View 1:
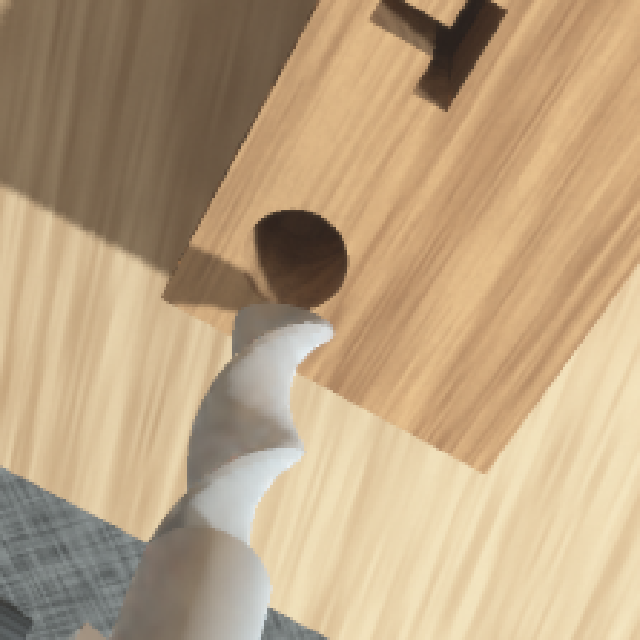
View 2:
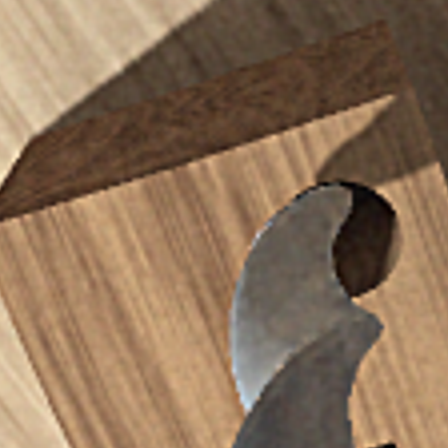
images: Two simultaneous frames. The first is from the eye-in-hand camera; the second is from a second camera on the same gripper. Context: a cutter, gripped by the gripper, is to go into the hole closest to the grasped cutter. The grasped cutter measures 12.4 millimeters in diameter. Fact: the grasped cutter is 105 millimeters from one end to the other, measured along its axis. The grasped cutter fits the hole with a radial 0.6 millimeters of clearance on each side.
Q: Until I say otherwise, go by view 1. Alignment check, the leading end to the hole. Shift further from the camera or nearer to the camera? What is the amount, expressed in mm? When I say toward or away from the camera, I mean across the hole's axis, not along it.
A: 6 mm nearer
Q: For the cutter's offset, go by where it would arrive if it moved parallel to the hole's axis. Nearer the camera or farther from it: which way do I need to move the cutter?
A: Nearer the camera.
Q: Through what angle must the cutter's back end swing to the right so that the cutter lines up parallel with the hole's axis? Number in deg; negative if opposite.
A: 0
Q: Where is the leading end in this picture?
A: (284, 325)
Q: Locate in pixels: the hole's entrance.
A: (294, 260)
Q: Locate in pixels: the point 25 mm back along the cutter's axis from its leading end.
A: (255, 416)
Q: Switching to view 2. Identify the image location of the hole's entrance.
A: (338, 241)
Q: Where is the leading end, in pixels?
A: (300, 227)
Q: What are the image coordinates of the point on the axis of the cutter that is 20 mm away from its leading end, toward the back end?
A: (305, 309)
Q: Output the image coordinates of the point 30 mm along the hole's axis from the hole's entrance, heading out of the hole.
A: (354, 369)
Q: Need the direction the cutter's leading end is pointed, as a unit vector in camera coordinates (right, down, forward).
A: [0.03, -0.09, 1.00]
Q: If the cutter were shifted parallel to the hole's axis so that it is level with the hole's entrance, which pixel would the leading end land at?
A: (299, 204)
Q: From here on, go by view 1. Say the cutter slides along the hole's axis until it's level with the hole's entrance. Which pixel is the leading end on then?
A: (291, 303)
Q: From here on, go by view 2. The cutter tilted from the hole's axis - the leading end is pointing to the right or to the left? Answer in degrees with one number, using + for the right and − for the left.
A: 0
